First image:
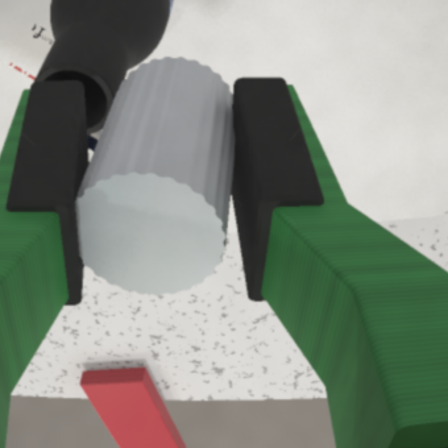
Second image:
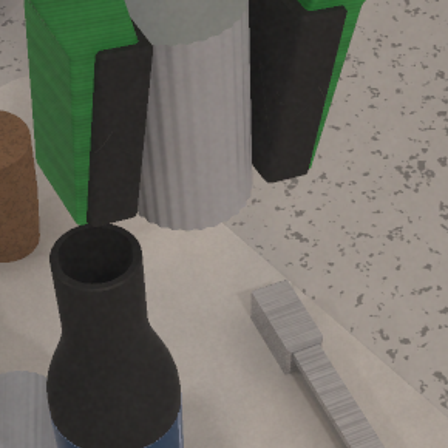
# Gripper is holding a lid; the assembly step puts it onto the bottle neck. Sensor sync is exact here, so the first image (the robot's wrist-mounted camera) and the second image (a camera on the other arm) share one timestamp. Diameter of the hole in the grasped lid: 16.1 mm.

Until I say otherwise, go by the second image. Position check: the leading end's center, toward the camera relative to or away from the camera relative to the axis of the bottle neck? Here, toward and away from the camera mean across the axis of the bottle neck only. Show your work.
The second image: leading end at (190, 188), bottle neck at (95, 255)
The first image: leading end at (176, 112), bottle neck at (72, 101)
Let g be the gap along the axis, d the offset away from the second image's camera, and s the offset to the right in the second image
s ≈ 15.8 mm
In the second image it looks 8.5 mm out along the axis: 0.7 g + 0.71 d - 0.04 s = 8.5
In the first image it looks -4.6 mm out along the axis: 0.58 g - 0.81 d + 0.01 s = -4.6
Solving: g = 4.1 mm, d = 8.8 mm
Final answer: away
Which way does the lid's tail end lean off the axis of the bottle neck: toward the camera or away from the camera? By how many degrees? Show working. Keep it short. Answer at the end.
If it were straight, the lid would be seen about 47° from end-on
It's seen about 51° from end-on
Its tail end leans 51 - 47 = 4° away from the camera, so its leading end points toward the camera
Final answer: 4° away
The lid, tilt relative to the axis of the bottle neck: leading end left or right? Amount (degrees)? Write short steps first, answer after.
Leading end at (190, 188)
30 mm back along its center line: (176, 10)
If it were straight, that would be at (185, 17)
The difference has a component of 7.8 px left
At about 7.33 px/mm, that's 7.8 / 7.33 = 1.1 mm
Its tail end leans asin(1.1 / 30) = 2° that way, so its leading end points right
Final answer: 2° right
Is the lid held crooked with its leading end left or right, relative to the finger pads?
right
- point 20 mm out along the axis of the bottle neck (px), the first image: (42, 174)
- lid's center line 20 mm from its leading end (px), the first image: (158, 185)
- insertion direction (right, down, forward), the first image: [0.16, -0.60, 0.78]
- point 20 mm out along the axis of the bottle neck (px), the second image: (82, 153)
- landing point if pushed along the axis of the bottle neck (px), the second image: (190, 208)
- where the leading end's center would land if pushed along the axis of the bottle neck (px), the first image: (178, 98)
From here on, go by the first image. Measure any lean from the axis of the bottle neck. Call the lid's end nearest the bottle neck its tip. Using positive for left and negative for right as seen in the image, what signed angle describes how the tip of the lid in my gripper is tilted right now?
-2°
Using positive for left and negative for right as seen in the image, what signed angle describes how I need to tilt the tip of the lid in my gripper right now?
2°
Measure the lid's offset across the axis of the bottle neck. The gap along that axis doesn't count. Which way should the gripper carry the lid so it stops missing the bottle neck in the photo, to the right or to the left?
It should carry it to the left.
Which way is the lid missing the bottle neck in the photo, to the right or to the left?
It's missing it to the right.
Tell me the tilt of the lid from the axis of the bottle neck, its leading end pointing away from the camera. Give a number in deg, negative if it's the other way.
3
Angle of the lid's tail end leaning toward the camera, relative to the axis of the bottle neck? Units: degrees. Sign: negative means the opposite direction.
3
